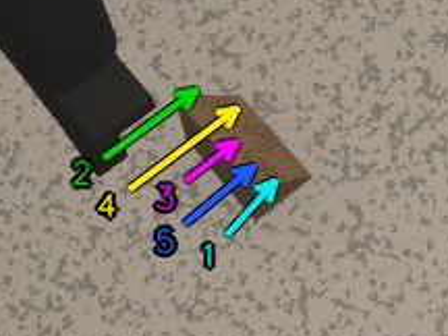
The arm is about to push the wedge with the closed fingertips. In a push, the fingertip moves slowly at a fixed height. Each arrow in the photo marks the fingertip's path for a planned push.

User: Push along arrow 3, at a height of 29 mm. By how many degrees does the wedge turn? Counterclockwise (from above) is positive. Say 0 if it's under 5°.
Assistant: 0
